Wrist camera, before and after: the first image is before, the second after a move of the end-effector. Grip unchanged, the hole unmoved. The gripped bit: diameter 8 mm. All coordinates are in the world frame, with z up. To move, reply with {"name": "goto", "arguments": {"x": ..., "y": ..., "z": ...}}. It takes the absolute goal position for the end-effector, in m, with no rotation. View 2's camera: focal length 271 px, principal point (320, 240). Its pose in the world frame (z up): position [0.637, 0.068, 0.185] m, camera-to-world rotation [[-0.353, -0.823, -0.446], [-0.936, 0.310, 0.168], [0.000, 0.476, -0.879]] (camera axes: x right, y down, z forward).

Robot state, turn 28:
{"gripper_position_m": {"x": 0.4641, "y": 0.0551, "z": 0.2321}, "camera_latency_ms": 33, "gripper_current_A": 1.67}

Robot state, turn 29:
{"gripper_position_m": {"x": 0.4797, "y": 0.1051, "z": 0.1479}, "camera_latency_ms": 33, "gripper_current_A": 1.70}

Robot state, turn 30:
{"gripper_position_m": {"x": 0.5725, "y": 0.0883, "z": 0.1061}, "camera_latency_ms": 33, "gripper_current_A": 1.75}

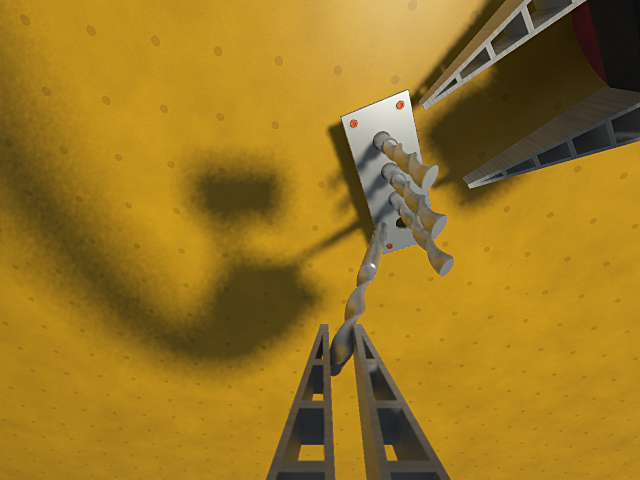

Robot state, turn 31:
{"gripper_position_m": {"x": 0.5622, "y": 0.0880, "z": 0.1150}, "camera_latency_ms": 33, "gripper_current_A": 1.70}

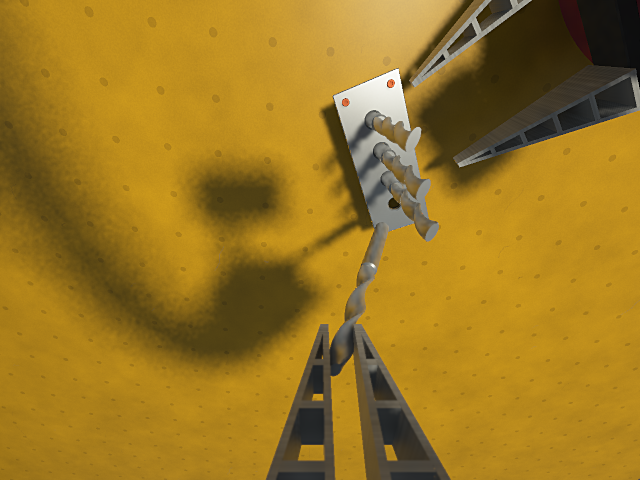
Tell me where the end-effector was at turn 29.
{"x": 0.4797, "y": 0.1051, "z": 0.1479}
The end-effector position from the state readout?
{"x": 0.5622, "y": 0.0880, "z": 0.1150}
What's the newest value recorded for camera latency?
33 ms
